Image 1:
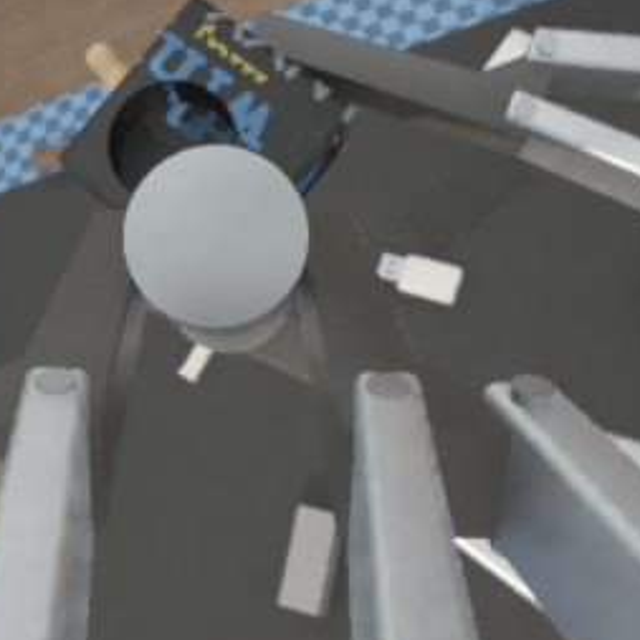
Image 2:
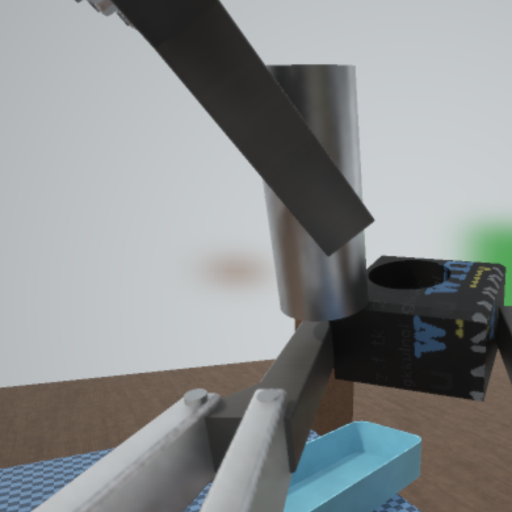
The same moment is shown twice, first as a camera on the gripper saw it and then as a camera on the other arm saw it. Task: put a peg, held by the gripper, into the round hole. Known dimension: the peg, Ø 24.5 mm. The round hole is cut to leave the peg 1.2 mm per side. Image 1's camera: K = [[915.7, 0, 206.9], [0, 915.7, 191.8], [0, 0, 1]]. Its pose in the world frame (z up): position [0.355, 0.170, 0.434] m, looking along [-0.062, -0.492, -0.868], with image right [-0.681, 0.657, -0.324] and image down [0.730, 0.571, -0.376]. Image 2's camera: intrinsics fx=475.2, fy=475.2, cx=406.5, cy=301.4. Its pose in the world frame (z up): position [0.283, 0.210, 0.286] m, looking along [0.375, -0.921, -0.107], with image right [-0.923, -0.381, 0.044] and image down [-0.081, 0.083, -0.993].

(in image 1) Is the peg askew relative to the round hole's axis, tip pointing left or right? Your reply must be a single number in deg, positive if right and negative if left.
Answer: -1
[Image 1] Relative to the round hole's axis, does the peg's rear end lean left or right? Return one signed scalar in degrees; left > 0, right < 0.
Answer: -1
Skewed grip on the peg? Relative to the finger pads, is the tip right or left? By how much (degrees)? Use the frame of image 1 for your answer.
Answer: right, 2°
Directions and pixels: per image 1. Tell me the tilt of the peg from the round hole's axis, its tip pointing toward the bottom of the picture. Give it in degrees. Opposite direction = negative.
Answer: 1
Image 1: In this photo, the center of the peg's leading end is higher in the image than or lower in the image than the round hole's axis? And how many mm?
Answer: lower, 30.2 mm
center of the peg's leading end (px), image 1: (229, 289)
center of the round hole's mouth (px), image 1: (172, 141)
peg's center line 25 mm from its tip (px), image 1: (224, 271)
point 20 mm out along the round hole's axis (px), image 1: (160, 112)
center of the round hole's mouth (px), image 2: (409, 273)
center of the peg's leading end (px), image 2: (324, 301)
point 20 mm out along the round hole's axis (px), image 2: (407, 212)
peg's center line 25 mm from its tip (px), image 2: (316, 214)
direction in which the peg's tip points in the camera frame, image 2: [0.02, 0.91, 0.42]
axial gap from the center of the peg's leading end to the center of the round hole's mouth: 0.5 mm
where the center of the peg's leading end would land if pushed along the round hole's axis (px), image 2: (324, 303)
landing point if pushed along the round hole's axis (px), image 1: (229, 289)
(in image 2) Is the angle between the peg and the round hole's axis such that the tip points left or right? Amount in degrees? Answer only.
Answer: left, 1°
